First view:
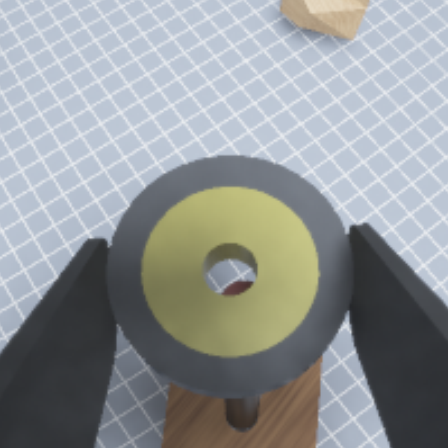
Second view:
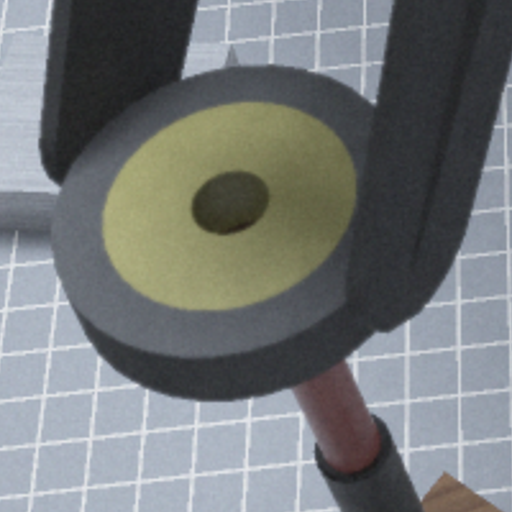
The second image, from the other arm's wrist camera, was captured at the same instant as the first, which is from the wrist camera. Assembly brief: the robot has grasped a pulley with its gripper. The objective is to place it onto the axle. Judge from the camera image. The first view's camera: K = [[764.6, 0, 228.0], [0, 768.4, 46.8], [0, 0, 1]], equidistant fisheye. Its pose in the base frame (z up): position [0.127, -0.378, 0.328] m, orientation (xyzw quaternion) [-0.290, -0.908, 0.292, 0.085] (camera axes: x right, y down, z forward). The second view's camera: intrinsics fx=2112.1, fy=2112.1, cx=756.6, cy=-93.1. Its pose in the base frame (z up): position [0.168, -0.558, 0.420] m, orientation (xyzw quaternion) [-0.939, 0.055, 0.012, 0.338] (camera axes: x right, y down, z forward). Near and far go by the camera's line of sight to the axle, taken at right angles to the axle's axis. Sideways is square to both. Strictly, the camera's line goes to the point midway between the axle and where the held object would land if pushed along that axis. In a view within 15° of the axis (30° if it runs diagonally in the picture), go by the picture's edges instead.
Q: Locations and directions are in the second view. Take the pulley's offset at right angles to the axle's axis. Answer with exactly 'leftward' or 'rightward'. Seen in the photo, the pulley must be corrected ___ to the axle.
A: rightward
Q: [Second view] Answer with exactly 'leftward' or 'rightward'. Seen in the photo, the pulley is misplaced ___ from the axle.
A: leftward
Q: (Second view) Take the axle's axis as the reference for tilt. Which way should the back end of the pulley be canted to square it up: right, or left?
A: It should be canted left.
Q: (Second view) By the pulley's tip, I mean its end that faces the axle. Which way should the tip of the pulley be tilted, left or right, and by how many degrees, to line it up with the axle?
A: Right, 4 degrees
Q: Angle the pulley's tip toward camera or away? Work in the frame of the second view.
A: away
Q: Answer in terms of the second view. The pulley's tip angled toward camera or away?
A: toward
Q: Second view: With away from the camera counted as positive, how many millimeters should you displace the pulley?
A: 3.5 mm
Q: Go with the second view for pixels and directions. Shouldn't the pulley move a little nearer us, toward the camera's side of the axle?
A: No
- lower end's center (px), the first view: (230, 284)
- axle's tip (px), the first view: (243, 301)
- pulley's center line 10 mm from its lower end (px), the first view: (230, 270)
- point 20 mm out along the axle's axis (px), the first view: (243, 267)
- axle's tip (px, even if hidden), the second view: (251, 233)
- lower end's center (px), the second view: (248, 253)
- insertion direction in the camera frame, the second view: [0.06, 0.63, 0.77]
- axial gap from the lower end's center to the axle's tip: 1.6 mm
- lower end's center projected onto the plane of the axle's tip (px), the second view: (251, 259)
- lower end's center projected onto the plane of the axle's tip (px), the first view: (231, 286)
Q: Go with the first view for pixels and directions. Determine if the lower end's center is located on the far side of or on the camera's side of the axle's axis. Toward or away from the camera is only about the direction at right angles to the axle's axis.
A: far side
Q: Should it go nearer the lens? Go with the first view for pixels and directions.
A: Yes
